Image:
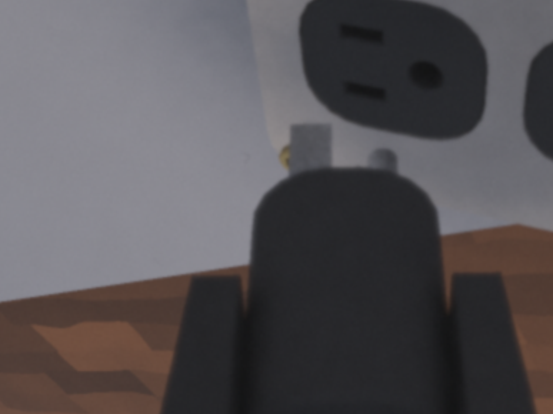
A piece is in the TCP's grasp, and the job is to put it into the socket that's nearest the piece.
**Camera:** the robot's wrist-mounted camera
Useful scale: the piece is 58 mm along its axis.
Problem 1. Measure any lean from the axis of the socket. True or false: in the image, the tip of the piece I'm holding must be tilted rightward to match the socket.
True
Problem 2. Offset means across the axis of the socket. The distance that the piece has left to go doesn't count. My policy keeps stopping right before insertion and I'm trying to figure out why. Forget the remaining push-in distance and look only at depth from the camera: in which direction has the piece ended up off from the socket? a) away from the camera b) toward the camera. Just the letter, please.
b
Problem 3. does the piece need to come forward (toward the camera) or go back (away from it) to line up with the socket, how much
back, 0.6 mm
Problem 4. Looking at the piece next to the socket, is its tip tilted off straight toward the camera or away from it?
Its tip is tilted off away from the camera.
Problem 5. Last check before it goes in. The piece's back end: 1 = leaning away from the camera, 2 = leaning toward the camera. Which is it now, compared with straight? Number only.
2
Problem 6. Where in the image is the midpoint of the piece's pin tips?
(345, 158)
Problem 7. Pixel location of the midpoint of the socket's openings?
(392, 69)
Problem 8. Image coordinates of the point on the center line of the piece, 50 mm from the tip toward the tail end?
(347, 406)
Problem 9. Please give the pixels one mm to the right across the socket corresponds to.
6.0
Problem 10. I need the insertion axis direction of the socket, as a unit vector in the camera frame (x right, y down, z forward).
[0.32, -0.81, 0.50]
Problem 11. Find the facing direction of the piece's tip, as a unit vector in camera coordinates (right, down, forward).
[-0.01, -0.75, 0.66]
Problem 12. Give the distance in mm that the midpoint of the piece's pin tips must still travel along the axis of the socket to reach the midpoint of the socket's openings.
22.1 mm
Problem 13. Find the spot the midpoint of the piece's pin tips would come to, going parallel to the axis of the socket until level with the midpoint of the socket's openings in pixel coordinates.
(387, 64)
